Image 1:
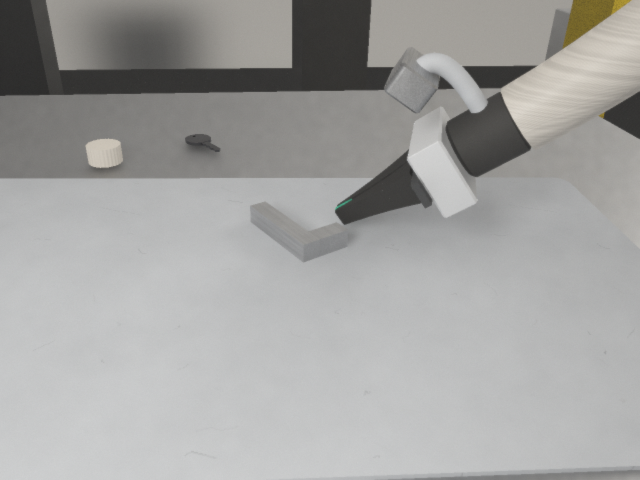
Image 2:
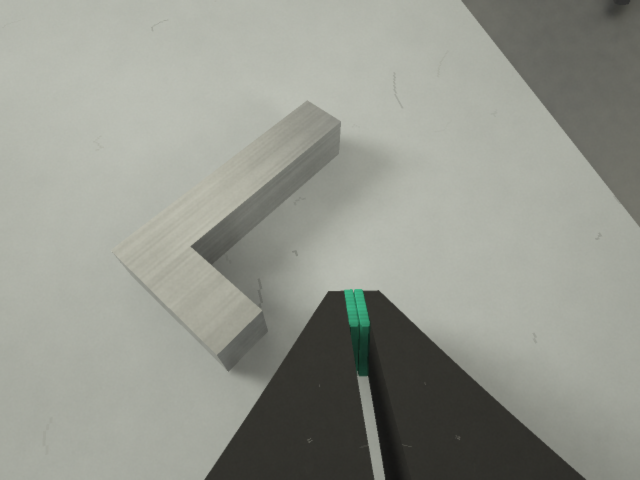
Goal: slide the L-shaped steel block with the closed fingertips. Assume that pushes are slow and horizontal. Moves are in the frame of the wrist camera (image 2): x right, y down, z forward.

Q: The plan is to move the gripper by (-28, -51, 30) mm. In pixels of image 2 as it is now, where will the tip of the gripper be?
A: (261, 143)

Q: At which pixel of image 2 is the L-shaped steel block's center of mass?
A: (233, 221)

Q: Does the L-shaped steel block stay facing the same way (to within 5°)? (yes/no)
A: no
